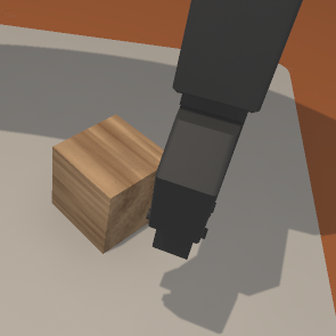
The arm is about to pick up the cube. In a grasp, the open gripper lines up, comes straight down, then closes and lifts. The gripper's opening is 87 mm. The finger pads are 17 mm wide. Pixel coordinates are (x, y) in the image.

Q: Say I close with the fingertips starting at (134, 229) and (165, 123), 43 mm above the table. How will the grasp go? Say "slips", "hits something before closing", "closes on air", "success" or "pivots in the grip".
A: slips
